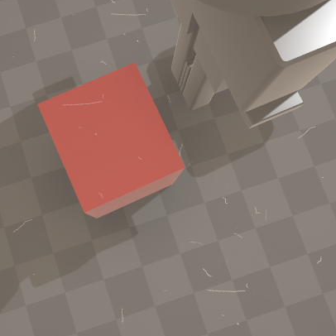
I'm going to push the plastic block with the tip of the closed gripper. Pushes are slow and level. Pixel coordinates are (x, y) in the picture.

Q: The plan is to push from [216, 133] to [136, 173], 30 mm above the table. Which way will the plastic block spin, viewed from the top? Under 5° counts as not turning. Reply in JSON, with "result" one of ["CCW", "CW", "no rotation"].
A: {"result": "CW"}
